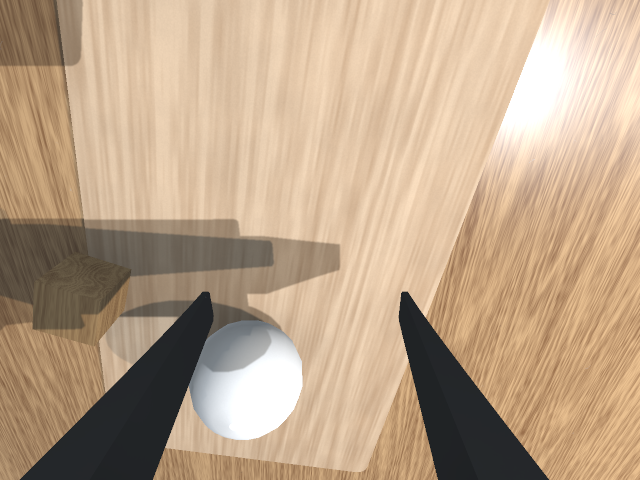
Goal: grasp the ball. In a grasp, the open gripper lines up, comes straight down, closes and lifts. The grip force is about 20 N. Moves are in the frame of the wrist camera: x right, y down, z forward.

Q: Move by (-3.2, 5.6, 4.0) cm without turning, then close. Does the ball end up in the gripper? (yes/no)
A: yes

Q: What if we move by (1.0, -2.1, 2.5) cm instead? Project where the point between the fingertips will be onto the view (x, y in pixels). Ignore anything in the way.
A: (326, 258)

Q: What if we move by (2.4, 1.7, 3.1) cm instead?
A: (351, 325)

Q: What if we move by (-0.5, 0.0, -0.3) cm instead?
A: (295, 305)

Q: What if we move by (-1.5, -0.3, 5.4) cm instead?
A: (284, 283)

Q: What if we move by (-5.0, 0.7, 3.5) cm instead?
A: (220, 306)

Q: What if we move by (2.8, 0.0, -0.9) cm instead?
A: (367, 308)

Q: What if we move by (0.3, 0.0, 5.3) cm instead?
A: (314, 289)
